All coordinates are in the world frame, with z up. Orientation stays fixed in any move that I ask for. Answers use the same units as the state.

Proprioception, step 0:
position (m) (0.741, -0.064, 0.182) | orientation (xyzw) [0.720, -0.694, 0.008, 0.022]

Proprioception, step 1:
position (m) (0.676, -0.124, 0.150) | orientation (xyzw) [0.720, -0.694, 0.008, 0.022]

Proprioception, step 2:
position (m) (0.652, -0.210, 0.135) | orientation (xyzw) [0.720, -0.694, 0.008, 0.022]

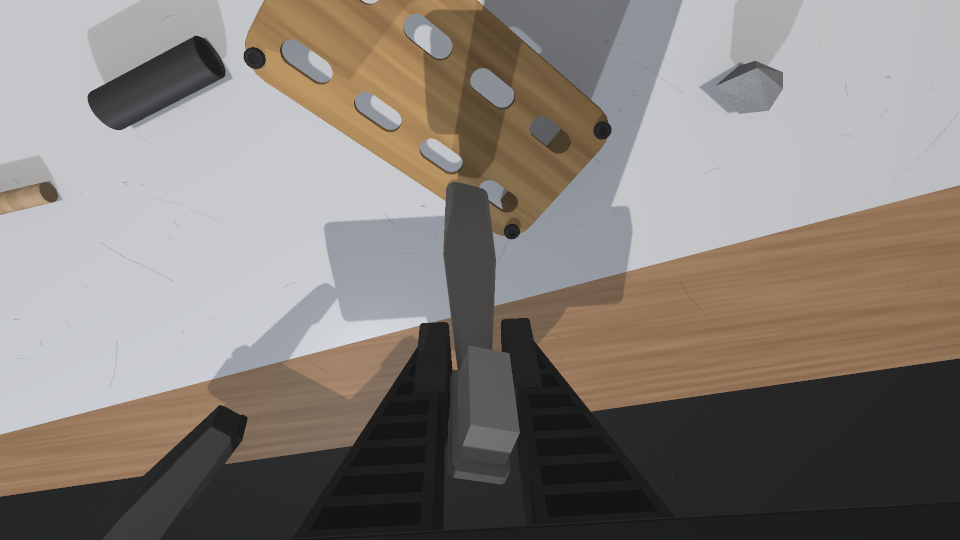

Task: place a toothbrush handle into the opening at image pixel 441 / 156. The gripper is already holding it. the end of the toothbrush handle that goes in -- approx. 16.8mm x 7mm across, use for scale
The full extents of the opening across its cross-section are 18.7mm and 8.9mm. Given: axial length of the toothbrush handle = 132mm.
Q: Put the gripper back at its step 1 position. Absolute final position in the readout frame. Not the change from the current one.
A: (0.676, -0.124, 0.150)
